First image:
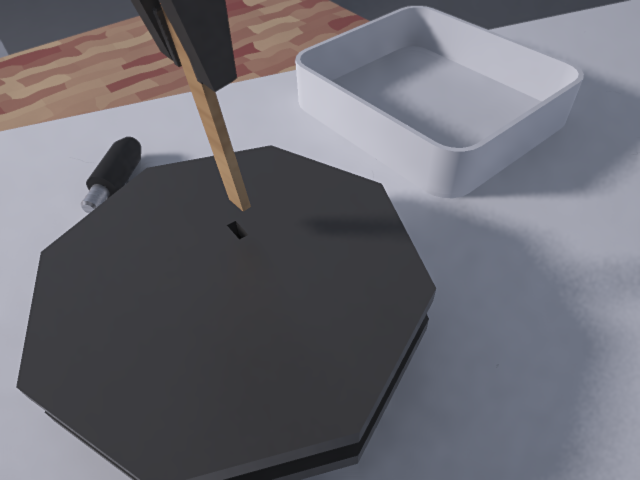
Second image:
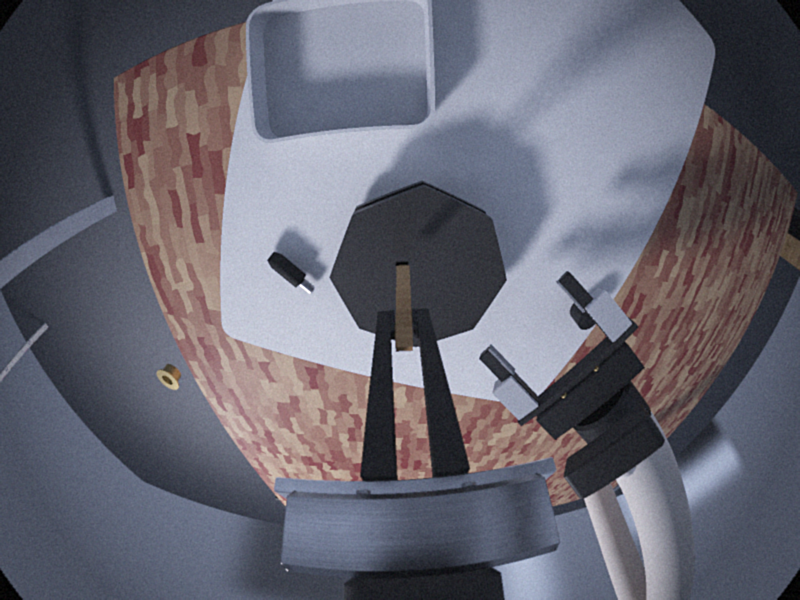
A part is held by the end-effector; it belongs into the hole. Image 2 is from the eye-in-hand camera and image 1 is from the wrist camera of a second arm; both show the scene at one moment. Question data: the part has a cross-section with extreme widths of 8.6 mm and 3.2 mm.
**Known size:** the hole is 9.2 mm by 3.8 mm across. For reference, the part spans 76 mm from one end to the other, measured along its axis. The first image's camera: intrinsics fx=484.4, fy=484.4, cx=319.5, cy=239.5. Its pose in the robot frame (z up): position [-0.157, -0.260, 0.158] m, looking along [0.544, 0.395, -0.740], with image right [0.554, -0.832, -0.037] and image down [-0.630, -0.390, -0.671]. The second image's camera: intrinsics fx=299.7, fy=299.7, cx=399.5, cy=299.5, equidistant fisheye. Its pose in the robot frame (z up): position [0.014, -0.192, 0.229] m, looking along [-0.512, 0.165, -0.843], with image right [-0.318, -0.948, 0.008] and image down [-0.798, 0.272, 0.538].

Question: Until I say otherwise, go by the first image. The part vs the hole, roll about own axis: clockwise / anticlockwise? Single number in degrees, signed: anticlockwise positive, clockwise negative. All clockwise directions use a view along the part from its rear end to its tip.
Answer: 4

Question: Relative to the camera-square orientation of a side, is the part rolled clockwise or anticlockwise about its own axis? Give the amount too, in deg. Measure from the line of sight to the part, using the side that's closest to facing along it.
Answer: 22 degrees anticlockwise

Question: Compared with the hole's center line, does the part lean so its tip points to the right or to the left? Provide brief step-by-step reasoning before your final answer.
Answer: Tip at (240, 203)
30 mm back along its center line: (216, 132)
If it were straight, that would be at (224, 129)
The difference has a component of 7.8 px to the left
At about 3.39 px/mm, that's 7.8 / 3.39 = 2.3 mm
Its rear end leans asin(2.3 / 30) = 4° that way, so its tip points to the right
Final answer: right

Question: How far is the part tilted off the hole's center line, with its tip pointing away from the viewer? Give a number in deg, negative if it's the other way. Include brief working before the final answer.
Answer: Tip at (240, 203)
30 mm back along its center line: (216, 132)
If it were straight, that would be at (224, 129)
The difference has a component of 1.3 px toward the viewer
At about 1.93 px/mm, that's 1.3 / 1.93 = 0.7 mm
Its rear end leans asin(0.7 / 30) = 1° that way, so its tip points away from the viewer
Final answer: 1
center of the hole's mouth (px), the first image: (237, 230)
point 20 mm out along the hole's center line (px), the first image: (227, 188)
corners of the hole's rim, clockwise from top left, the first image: (226, 225), (235, 220), (248, 234), (239, 239)
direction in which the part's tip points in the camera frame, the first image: [0.10, 0.64, 0.76]
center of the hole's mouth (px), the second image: (402, 263)
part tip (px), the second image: (403, 267)
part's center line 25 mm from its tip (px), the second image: (403, 288)
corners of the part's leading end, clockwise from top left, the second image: (396, 265), (409, 265), (409, 269), (396, 269)
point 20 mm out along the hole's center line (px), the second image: (402, 276)
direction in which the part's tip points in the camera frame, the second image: [0.00, -0.60, 0.80]
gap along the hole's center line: 12.0 mm
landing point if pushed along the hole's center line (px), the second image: (402, 260)
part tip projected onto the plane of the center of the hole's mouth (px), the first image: (245, 227)

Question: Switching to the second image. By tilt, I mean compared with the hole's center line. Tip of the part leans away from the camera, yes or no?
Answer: No

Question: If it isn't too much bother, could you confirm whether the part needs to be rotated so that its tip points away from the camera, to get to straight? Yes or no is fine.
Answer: Yes
